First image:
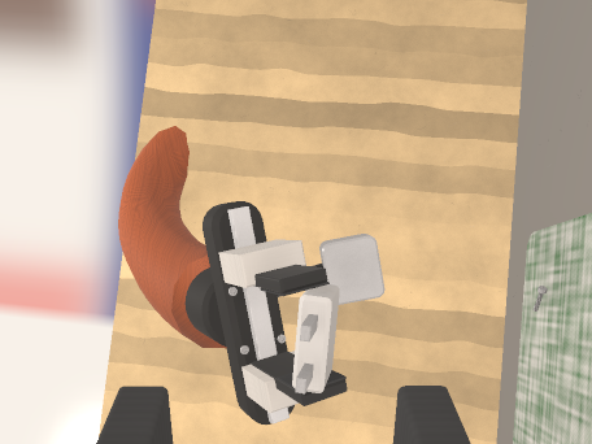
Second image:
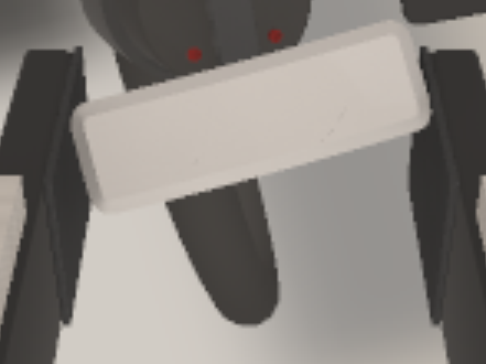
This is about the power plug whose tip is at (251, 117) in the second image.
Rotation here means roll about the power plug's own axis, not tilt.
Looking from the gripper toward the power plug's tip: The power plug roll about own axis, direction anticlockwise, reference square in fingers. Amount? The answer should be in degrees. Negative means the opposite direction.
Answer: 15
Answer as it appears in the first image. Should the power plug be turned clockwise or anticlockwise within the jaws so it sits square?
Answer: Anticlockwise
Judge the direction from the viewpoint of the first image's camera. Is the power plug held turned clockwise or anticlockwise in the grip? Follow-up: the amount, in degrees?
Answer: 15° clockwise
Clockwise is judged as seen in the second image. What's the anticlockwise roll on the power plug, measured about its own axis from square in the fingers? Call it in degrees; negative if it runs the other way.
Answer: 15
